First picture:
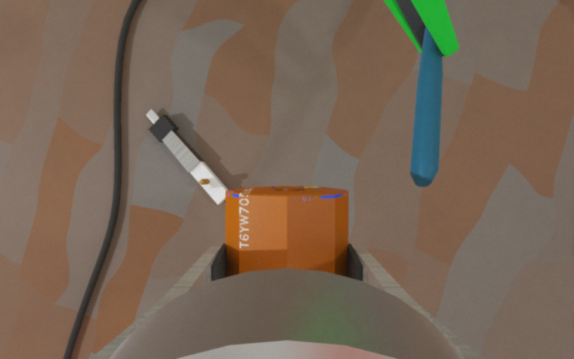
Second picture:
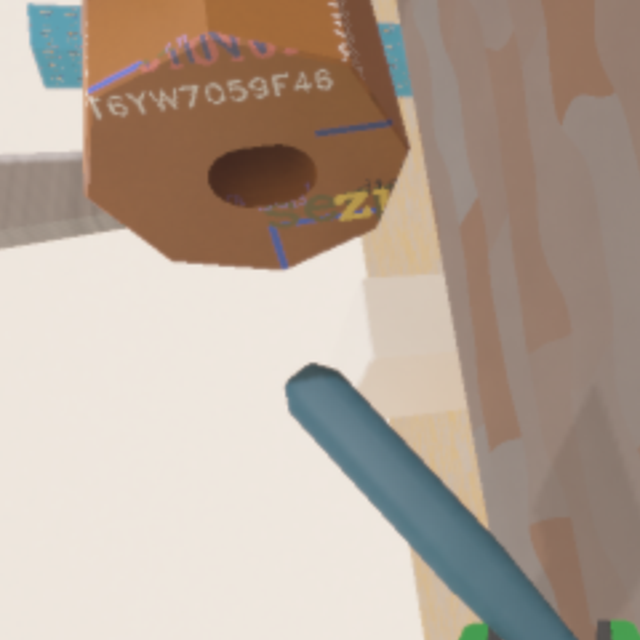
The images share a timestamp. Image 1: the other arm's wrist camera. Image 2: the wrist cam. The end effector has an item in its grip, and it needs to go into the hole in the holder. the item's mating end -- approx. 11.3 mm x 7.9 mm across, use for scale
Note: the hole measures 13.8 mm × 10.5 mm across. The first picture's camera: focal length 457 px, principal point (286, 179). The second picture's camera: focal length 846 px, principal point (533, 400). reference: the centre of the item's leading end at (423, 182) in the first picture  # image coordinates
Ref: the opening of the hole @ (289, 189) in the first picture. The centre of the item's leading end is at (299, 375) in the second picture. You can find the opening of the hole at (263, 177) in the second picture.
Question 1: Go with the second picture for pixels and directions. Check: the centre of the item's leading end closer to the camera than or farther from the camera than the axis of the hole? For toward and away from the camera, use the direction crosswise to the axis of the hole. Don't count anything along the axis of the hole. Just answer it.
farther
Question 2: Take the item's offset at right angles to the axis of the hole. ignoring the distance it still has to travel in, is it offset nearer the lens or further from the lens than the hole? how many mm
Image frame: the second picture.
further from the lens, 44.3 mm
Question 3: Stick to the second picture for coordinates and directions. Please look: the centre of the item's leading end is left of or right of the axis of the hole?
right
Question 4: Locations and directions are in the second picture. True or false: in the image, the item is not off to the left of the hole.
True
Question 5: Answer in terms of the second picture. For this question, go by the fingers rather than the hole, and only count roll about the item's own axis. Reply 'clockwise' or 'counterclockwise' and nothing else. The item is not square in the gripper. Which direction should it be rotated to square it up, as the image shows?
counterclockwise
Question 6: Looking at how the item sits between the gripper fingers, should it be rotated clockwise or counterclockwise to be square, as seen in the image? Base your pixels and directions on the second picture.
Counterclockwise
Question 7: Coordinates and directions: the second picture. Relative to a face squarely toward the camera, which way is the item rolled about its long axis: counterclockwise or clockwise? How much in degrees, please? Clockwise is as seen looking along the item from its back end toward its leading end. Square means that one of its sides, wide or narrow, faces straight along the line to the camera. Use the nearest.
6 degrees clockwise
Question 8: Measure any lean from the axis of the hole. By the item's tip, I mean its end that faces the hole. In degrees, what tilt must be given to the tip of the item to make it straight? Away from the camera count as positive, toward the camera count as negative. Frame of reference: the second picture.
+9°
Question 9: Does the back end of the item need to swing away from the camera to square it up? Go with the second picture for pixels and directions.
No
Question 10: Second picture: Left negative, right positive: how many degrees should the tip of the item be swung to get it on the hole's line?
31°
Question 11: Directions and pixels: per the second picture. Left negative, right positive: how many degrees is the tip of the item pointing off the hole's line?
-31°
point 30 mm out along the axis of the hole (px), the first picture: (289, 100)
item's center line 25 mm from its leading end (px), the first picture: (427, 120)
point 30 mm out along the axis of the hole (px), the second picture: (291, 366)
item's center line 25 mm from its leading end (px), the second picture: (395, 479)
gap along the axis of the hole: 2.7 mm
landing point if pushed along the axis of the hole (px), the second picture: (297, 362)
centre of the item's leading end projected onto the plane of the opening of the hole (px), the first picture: (423, 190)
